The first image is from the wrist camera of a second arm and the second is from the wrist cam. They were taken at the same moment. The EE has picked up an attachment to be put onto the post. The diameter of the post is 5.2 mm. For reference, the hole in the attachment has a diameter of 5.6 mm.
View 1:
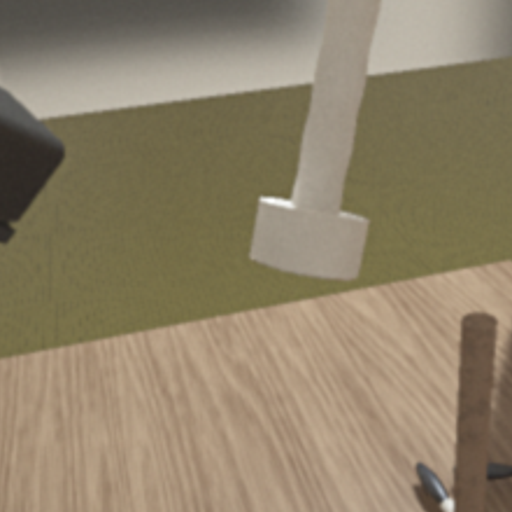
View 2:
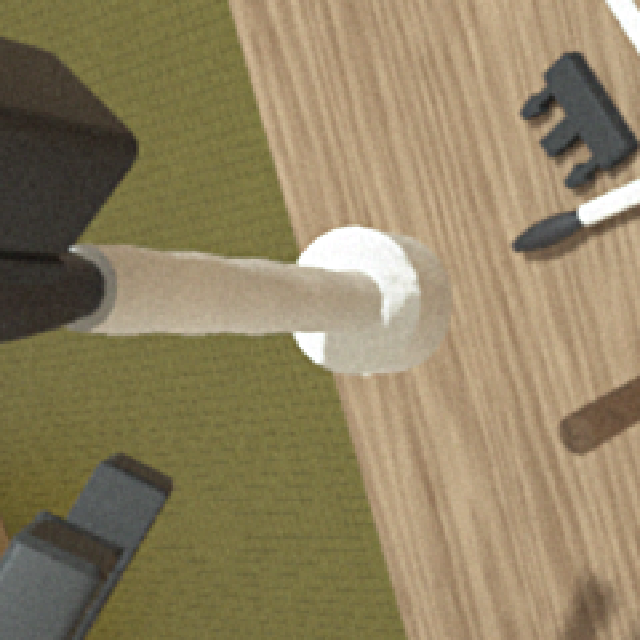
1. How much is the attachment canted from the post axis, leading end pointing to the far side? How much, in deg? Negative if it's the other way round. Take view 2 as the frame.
+22
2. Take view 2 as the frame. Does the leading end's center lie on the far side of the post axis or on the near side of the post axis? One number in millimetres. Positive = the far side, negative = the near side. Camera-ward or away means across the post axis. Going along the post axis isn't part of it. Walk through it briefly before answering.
View 2: leading end at (389, 303), post at (576, 434)
View 1: leading end at (303, 267), post at (479, 320)
Let g be the gap along the axis, d the offset away from view 2's camera, and s the offset downward in view 2
s ≈ -23.8 mm
In view 2 it looks 11.8 mm out along the axis: 0.66 g + 0.75 d + 0.09 s = 11.8
In view 1 it looks 7.0 mm out along the axis: 0.87 g - 0.33 d - 0.37 s = 7.0
Solving: g = 3.7 mm, d = 15.3 mm
Answer: +15.3
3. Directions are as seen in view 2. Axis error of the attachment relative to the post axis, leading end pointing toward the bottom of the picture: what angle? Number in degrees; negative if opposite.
+8
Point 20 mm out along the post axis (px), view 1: (487, 186)
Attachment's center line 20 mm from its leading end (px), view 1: (328, 136)
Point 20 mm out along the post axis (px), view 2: (467, 497)
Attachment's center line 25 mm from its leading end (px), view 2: (276, 297)
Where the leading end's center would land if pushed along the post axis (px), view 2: (411, 295)
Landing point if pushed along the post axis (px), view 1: (305, 289)
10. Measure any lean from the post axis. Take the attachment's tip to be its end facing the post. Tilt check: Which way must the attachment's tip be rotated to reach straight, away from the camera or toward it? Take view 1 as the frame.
The tip must be rotated 19° away from the camera.
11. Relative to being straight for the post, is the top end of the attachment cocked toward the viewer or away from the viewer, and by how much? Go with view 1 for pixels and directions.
Away from the viewer, 19°
